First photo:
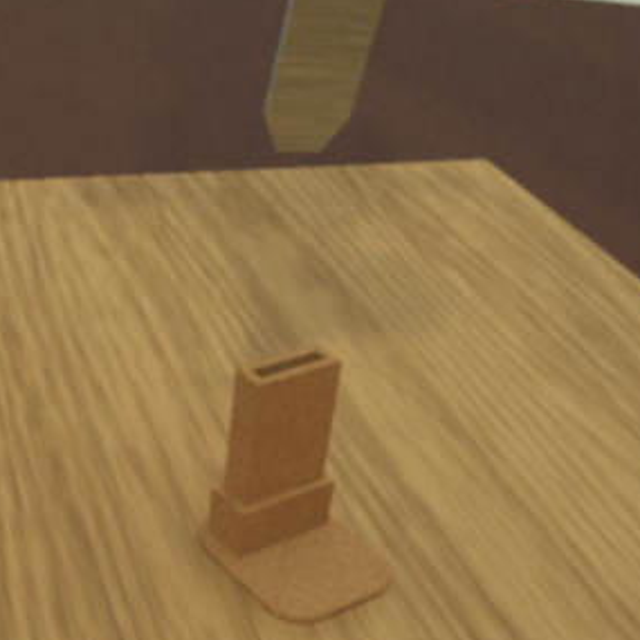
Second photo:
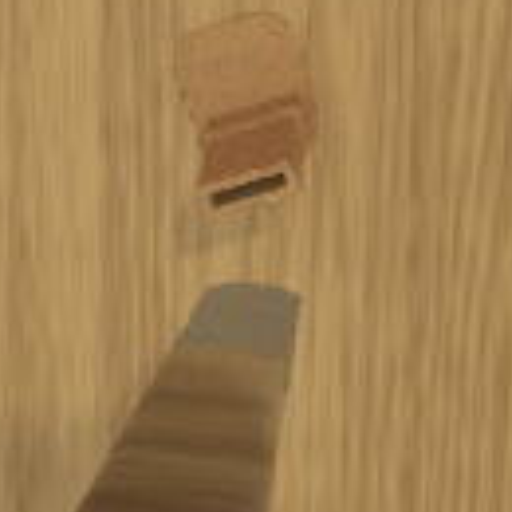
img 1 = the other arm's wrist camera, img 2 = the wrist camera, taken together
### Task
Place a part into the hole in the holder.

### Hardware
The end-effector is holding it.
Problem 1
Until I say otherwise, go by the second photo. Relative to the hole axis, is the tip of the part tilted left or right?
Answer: right

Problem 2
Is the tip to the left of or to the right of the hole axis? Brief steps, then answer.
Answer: Tip at [257, 286], hole at [247, 190]
Gap along the axis ≈ 50.0 mm
Pushed straight in, it lands at [270, 182]
Its miss has a component of 21.4 px right
Scale that way ≈ 4.25 px/mm
Offset = 21.4 / 4.25 = 5.0 mm
=> right

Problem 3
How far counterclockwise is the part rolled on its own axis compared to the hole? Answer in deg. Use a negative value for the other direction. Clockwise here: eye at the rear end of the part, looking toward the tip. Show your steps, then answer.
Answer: Across its tip, its midline runs from [233, 284] to [280, 288]
Matched to the hole, that would run from [234, 293] to [280, 279]
So it's rolled about 22° clockwise
=> -22

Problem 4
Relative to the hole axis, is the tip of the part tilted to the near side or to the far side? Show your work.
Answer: Tip at [257, 286]
50 mm back along its center line: [228, 368]
If it were straight, that would be at [234, 467]
The difference has a component of 88.8 px to the near side
At about 6.89 px/mm, that's 88.8 / 6.89 = 12.9 mm
Its rear end leans asin(12.9 / 50) = 15° that way, so its tip points to the far side
=> far side

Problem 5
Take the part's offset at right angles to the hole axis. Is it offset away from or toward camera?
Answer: Toward

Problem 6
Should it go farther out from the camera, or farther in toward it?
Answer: Farther out from the camera, 2.8 mm.

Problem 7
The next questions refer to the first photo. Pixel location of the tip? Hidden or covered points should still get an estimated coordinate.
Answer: [297, 150]

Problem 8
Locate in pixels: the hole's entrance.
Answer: [289, 363]

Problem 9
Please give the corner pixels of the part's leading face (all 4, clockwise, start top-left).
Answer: [275, 148], [317, 149], [318, 152], [276, 151]

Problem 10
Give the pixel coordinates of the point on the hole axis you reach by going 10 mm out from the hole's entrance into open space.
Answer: [295, 323]

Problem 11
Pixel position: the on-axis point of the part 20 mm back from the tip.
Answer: [321, 59]

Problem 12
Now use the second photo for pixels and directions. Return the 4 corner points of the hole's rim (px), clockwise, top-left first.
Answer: [208, 195], [282, 172], [287, 186], [212, 208]

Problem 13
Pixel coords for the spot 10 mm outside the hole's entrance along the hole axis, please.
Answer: [244, 208]

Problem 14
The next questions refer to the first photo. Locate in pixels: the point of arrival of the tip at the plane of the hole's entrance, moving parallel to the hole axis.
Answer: [270, 370]
